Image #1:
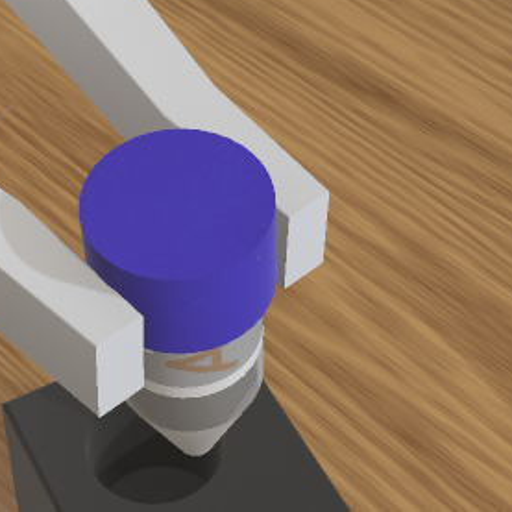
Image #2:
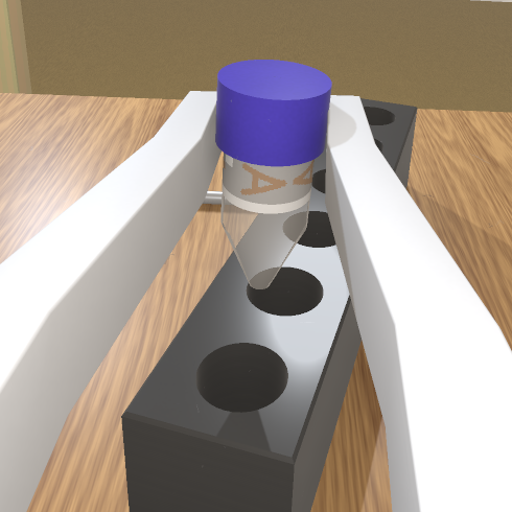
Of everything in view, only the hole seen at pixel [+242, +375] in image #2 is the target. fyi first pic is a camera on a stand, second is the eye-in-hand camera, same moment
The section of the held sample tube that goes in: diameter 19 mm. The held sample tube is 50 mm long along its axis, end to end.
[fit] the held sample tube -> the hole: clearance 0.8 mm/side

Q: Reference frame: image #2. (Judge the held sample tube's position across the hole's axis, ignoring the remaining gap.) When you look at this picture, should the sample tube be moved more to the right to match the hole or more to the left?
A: left
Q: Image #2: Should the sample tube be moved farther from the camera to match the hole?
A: No
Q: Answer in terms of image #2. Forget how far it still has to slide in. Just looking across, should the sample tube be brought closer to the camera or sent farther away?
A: closer
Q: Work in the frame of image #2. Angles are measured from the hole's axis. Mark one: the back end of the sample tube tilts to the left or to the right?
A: right
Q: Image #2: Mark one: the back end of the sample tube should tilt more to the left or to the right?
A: left
